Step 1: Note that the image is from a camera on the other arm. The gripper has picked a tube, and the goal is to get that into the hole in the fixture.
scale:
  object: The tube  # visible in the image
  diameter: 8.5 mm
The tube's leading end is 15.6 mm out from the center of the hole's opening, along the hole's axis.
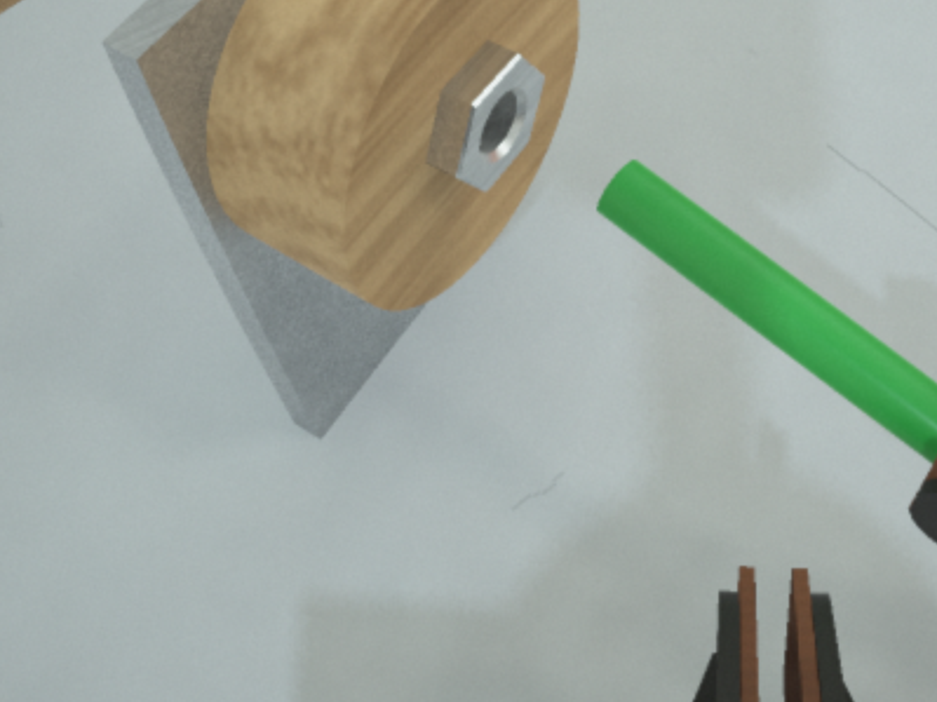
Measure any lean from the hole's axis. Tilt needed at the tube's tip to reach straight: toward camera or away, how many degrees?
Away, 3°

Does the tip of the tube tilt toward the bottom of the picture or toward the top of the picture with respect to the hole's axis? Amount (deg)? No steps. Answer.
Up, 11 degrees

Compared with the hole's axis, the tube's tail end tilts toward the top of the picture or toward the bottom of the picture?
Down

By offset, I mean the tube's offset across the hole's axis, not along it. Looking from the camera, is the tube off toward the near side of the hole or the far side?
Far side
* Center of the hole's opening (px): [503, 125]
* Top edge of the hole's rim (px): [518, 94]
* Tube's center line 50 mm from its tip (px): [931, 421]
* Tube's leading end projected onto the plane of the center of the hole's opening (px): [518, 139]
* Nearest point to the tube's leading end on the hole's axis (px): [606, 173]
